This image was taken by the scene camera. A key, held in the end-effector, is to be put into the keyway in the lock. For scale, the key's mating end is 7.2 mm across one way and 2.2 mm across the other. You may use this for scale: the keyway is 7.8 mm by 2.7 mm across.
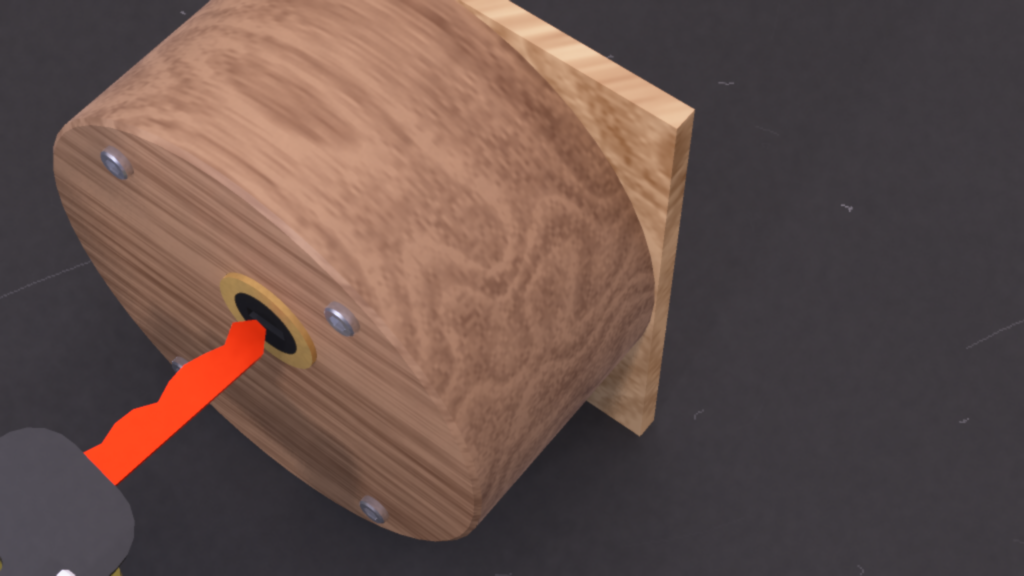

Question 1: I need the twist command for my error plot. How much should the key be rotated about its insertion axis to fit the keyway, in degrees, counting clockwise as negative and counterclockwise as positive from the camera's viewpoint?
21°
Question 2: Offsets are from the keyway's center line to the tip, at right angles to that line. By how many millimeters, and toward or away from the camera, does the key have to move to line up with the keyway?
4.0 mm away from the camera.
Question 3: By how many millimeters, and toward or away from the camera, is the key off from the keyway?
4.0 mm toward the camera.
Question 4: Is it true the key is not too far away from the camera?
Yes
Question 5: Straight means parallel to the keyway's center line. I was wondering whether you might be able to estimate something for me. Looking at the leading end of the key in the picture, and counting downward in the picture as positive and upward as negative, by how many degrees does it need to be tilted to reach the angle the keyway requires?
-3°
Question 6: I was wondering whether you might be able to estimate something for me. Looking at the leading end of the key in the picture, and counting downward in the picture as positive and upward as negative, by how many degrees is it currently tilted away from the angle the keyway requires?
+3°
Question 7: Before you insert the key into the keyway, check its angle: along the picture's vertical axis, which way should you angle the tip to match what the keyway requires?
Up
